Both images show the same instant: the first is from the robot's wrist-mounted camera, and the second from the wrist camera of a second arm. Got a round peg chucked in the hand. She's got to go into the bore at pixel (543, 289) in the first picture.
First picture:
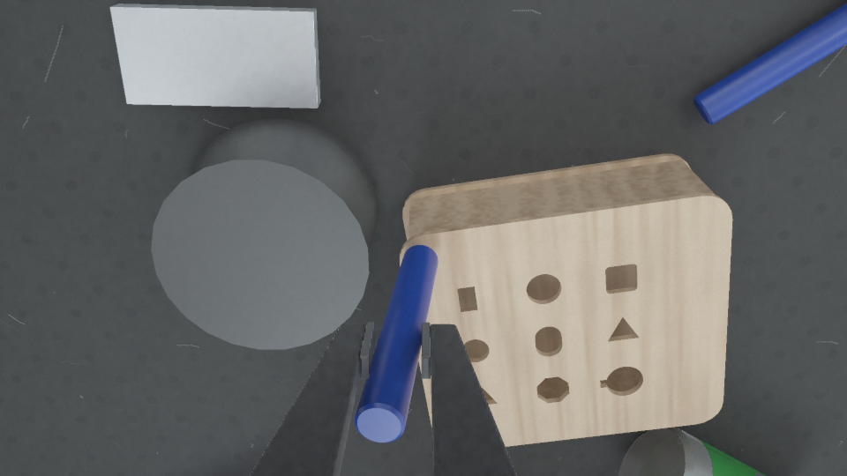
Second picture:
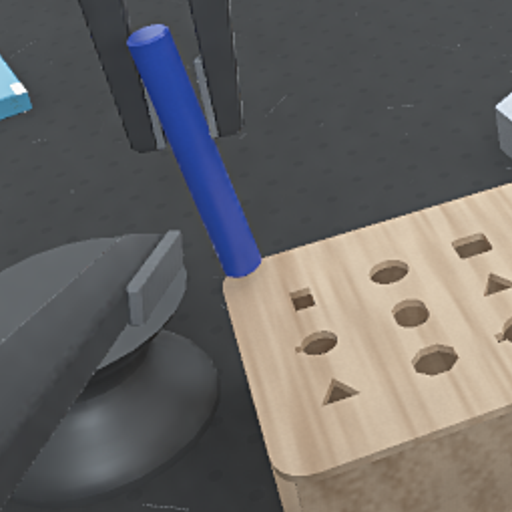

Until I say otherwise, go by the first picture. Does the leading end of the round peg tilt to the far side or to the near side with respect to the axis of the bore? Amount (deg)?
1° to the far side
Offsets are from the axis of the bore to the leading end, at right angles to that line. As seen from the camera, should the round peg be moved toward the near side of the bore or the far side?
far
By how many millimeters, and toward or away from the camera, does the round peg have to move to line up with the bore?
17.4 mm away from the camera.
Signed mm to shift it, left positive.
-33.1 mm
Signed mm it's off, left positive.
33.1 mm
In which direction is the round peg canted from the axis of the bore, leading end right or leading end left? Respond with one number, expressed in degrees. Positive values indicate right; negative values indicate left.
7
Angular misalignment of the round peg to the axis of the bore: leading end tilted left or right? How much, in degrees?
7° right
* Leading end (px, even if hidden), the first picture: x=420, y=259
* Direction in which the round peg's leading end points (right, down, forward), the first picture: [0.12, -0.44, 0.89]
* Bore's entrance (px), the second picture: x=388, y=271
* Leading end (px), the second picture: x=243, y=267
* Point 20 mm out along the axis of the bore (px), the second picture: x=375, y=204
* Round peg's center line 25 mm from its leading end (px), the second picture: x=210, y=186
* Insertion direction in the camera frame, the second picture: [0.12, 0.89, 0.45]
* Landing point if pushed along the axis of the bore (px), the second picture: x=246, y=276
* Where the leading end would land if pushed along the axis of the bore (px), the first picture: x=420, y=254
